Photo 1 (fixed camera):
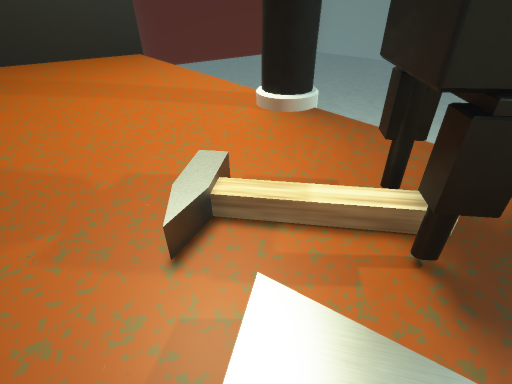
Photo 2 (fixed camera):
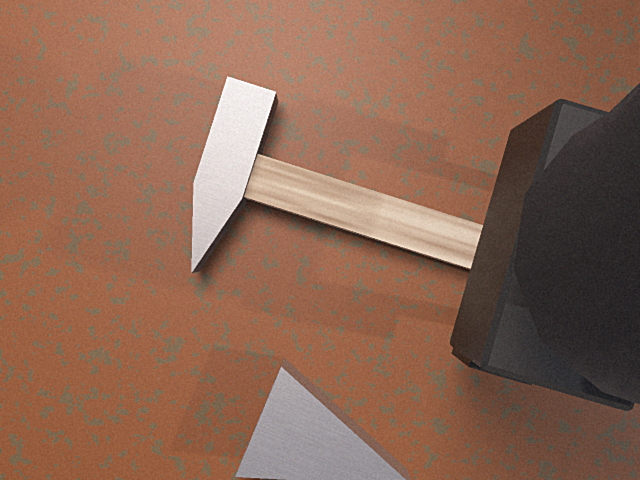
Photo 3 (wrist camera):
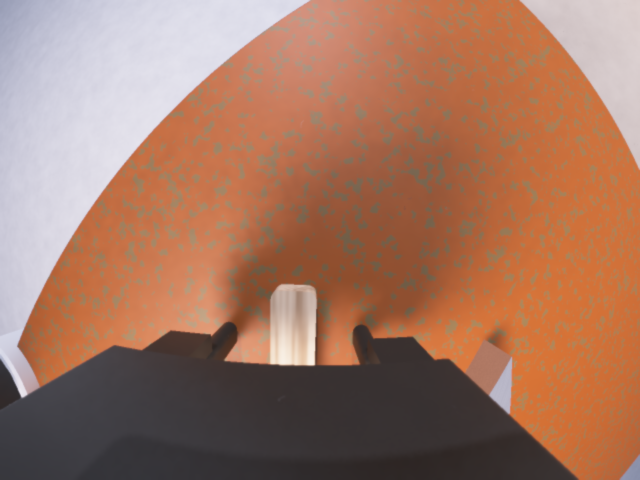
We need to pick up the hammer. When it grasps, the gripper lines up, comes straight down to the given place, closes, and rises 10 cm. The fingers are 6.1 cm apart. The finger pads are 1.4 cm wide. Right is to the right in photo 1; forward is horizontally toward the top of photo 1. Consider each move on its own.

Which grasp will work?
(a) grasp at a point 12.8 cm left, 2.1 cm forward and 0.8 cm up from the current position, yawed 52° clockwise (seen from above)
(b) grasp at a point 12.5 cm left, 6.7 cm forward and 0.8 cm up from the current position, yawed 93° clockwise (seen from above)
(a)

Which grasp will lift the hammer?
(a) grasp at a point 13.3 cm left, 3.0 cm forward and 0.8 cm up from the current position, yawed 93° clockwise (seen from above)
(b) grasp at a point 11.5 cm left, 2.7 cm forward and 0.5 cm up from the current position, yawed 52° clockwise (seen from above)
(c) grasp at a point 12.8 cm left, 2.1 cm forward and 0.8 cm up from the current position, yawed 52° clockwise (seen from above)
(c)

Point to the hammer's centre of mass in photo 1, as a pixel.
(211, 190)

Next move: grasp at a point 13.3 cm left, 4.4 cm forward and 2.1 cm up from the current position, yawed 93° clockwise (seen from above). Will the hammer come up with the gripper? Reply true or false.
false

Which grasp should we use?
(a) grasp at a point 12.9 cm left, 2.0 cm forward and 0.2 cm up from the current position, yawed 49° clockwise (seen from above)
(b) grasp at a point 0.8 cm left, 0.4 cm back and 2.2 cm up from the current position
(a)

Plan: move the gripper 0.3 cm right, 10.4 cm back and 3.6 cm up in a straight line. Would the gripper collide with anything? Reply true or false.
true

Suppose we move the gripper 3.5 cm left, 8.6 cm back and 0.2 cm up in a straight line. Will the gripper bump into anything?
Yes
